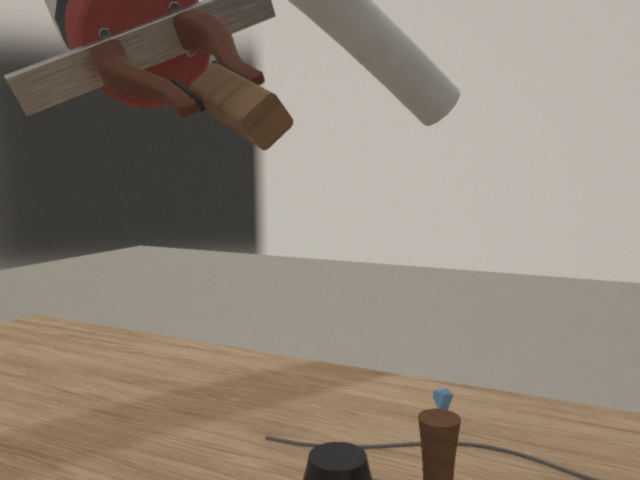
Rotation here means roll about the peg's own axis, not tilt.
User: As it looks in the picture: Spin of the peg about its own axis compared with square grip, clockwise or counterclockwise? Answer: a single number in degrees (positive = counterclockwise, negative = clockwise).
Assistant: 18.7

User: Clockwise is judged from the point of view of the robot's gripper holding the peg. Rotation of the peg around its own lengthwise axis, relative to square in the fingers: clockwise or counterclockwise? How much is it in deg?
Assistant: 18.7 degrees clockwise
